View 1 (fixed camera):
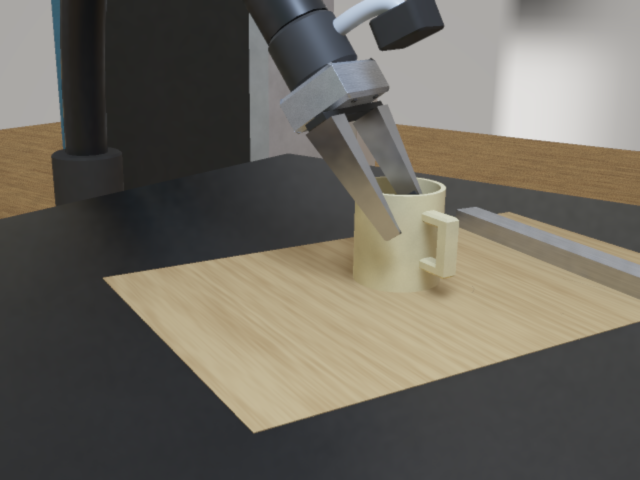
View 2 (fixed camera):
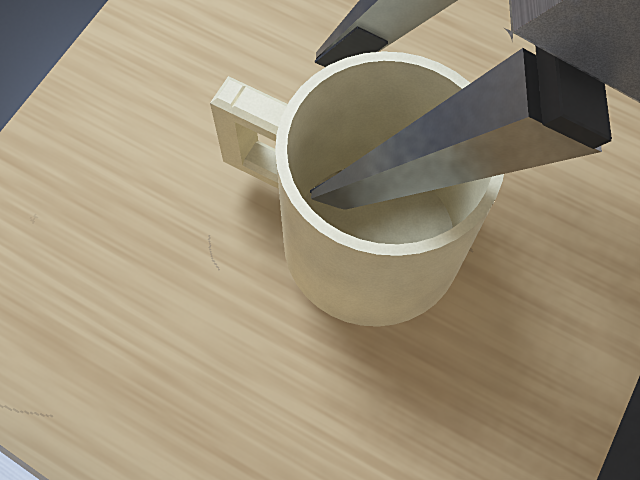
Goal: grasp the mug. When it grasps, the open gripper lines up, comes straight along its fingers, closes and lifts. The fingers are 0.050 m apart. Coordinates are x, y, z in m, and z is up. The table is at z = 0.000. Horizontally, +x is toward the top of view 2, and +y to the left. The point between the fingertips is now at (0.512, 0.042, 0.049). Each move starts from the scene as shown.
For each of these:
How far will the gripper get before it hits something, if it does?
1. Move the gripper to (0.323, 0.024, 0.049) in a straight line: About 0.012 m
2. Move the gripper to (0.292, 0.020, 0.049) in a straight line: About 0.012 m
